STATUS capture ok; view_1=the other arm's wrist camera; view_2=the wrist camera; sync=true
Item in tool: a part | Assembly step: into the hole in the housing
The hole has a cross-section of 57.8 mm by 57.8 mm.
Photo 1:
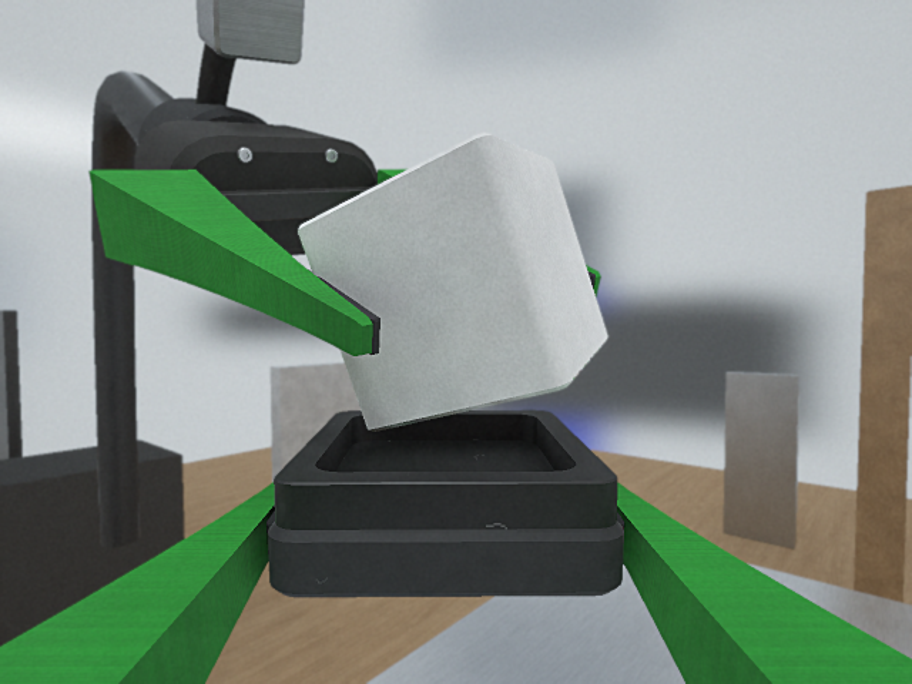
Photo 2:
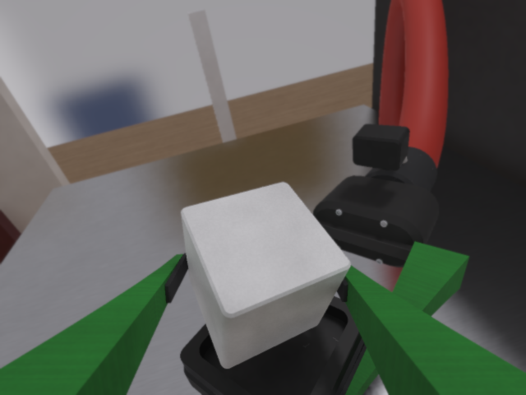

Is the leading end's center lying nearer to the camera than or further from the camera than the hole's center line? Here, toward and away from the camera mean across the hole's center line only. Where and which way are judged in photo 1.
nearer

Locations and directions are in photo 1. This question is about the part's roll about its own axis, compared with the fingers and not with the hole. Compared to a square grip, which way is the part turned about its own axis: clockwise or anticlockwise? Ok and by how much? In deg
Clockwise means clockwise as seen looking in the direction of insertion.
anticlockwise, 26°

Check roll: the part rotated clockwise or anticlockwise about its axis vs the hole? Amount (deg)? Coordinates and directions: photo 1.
clockwise, 28°

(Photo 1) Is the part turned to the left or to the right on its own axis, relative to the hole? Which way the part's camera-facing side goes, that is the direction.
left

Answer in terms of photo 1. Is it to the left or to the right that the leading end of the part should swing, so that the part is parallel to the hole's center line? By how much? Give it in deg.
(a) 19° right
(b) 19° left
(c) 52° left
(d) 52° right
b

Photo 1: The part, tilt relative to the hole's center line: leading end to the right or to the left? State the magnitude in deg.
right, 19°
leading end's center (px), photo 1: (496, 383)
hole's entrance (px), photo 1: (445, 436)
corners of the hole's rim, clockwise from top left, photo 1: (354, 414), (534, 413), (583, 471), (308, 472)
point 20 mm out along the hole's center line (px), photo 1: (445, 362)
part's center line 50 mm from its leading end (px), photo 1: (434, 195)
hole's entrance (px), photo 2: (273, 332)
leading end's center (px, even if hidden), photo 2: (251, 298)
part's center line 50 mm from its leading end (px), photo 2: (262, 236)
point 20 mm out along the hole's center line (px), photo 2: (268, 307)
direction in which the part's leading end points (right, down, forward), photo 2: [-0.09, 0.71, 0.70]
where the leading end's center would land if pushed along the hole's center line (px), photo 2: (256, 316)
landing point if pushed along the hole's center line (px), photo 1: (496, 439)

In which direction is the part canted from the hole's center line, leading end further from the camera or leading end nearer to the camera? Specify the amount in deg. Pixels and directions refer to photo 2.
further, 14°

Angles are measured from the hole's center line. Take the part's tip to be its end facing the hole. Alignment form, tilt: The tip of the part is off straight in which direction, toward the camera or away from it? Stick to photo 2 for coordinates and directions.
The tip is off straight by 14° away from the camera.

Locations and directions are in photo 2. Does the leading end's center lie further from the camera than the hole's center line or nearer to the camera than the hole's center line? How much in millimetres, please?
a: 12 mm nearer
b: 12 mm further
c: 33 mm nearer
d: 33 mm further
b

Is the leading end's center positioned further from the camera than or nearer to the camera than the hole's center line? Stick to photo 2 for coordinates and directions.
further
